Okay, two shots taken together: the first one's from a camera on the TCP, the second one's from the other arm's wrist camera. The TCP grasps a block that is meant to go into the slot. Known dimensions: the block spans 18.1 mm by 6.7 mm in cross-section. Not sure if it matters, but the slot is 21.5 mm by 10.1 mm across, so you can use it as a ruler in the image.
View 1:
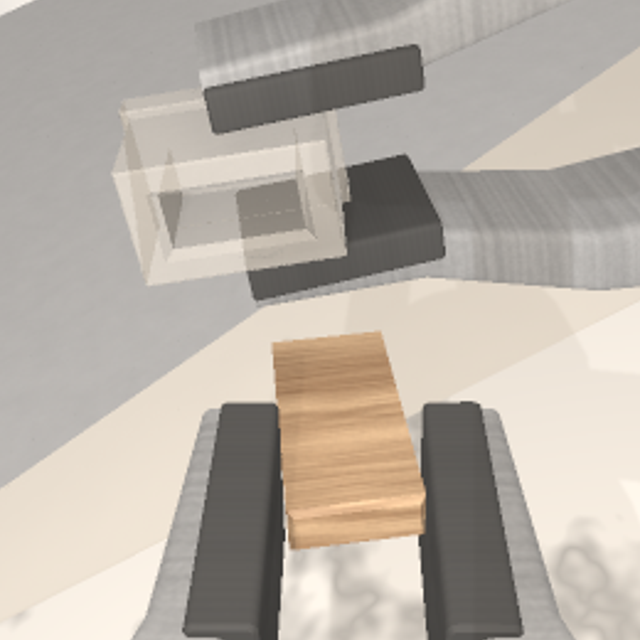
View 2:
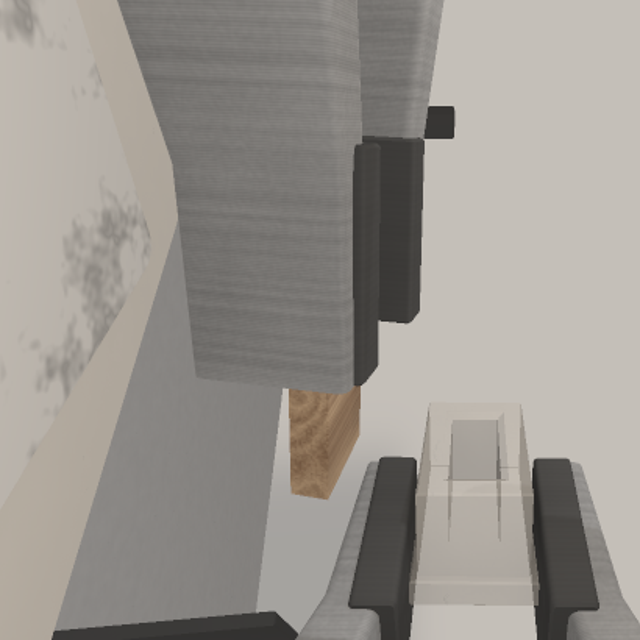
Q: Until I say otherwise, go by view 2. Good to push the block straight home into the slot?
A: Not yet. Swing the block's tail end 4° to the left and 5° further from the camera, pivoting on its tip. Twist it 6° anticlockwise, as seen from its tail end. Move the block 28.9 mm to the right and 6.4 mm further from the camera. Then guide it straight in.
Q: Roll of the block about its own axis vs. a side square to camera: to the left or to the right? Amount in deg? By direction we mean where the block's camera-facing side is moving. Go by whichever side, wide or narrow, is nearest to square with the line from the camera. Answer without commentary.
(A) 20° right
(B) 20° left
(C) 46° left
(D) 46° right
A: B
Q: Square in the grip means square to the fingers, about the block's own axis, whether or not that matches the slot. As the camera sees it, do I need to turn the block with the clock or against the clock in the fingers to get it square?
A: with
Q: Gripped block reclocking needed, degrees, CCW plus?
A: -2°
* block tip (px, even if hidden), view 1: (327, 350)
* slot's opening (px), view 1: (232, 217)
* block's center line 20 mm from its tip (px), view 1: (341, 430)
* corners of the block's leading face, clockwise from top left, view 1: (276, 343), (375, 332), (376, 358), (279, 368)
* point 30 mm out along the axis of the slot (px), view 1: (220, 346)
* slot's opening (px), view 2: (474, 442)
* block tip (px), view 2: (327, 466)
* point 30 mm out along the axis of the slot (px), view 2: (475, 305)
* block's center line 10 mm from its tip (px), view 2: (327, 422)
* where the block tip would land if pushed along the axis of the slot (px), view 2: (328, 472)
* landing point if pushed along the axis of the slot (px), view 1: (326, 345)
